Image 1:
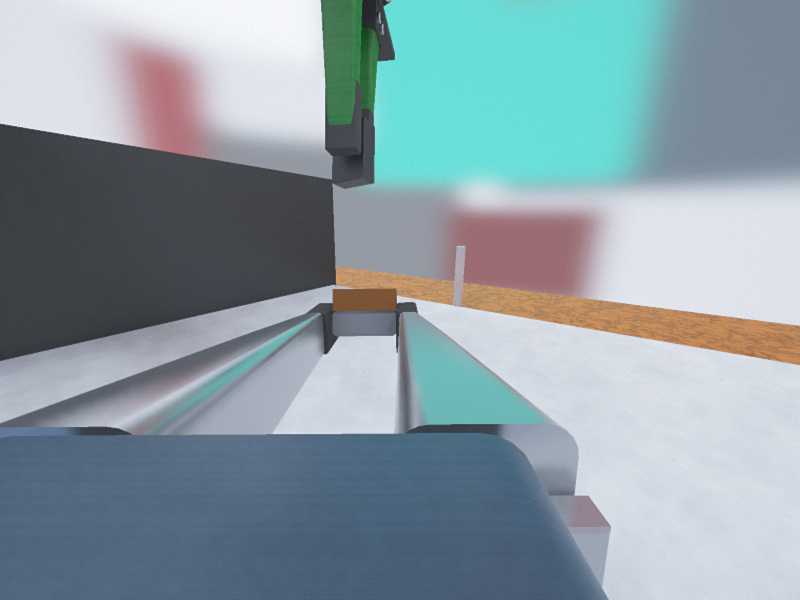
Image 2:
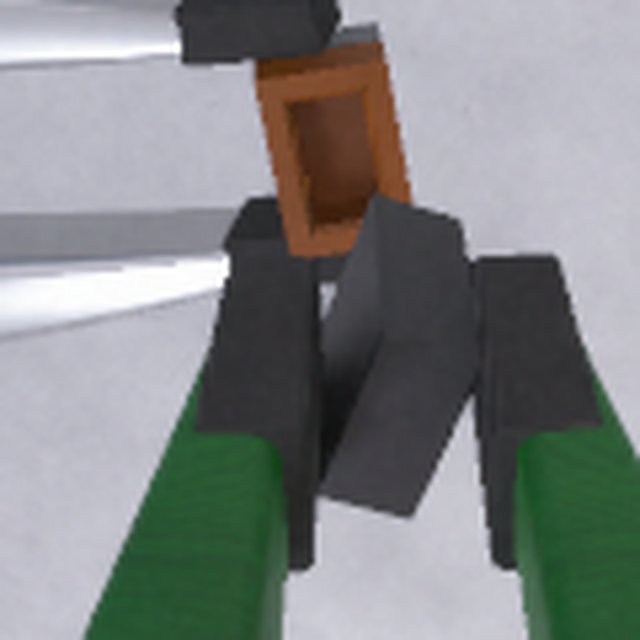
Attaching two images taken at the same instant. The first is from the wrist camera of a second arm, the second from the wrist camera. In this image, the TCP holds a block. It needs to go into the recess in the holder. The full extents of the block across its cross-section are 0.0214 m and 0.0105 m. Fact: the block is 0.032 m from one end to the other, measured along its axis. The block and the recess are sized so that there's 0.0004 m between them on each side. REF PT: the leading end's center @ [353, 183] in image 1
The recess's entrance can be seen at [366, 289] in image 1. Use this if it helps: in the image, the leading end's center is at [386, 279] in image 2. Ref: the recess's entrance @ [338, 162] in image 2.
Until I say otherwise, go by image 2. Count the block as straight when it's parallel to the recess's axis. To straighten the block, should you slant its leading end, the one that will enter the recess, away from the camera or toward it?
away
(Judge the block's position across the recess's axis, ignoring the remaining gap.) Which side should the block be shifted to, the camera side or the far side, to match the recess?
The far side, 8.0 mm.
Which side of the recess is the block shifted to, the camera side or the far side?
The camera side, 8.0 mm.
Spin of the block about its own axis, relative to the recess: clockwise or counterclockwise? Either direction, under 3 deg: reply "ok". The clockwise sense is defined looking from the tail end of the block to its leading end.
clockwise
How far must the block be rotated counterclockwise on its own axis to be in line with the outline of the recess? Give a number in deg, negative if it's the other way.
29
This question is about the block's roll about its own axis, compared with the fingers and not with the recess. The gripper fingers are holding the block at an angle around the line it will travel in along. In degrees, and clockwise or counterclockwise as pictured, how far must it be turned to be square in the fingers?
20 degrees, counterclockwise
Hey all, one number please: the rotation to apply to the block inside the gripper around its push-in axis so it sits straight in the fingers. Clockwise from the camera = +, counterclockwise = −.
-20°
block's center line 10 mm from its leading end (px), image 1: [353, 165]
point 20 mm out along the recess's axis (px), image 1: [366, 252]
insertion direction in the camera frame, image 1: [0.01, 1.00, -0.02]
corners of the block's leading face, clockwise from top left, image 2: [376, 196], [454, 219], [396, 358], [320, 336]
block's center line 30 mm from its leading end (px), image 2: [396, 422]
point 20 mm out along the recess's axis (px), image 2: [344, 212]
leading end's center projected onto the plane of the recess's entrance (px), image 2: [357, 114]
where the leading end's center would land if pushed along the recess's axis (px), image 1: [353, 290]
